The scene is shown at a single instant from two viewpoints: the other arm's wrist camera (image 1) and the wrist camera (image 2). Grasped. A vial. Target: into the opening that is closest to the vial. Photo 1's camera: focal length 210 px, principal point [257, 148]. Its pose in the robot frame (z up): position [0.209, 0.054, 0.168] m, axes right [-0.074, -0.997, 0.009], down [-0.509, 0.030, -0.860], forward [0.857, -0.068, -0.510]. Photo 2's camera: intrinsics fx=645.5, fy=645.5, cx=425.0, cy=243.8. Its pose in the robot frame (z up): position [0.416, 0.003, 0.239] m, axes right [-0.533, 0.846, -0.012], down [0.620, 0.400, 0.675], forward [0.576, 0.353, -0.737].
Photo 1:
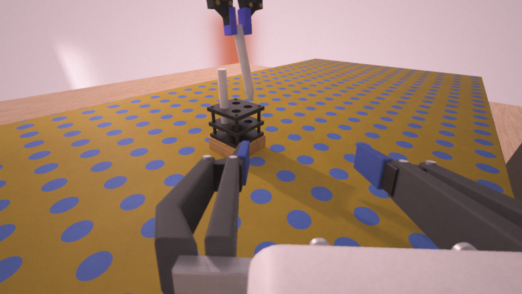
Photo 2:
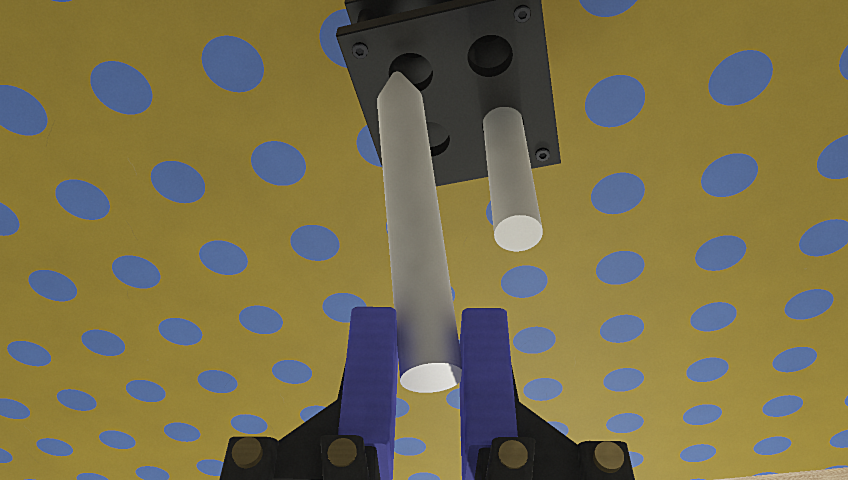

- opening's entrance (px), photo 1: [247, 106]
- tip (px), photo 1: [251, 100]
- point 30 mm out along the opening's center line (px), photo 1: [247, 85]
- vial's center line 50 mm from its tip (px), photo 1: [244, 62]
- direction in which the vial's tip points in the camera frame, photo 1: [0.18, 0.88, 0.45]
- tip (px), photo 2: [397, 76]
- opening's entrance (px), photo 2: [410, 73]
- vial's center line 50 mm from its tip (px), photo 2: [412, 212]
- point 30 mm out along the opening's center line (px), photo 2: [407, 129]
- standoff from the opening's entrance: 9.2 mm
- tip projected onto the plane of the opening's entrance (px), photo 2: [398, 60]
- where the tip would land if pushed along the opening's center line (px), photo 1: [251, 107]
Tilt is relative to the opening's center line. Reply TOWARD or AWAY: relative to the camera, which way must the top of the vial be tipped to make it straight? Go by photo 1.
TOWARD
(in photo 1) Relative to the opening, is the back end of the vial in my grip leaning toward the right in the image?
No
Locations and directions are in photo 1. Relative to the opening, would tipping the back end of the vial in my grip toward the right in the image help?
Yes
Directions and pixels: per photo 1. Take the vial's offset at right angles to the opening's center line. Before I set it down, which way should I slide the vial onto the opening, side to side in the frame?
Left
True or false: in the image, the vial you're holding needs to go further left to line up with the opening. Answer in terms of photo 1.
True
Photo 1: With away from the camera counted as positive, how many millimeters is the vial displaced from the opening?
-1.4 mm
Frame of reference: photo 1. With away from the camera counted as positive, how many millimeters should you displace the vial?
1.4 mm
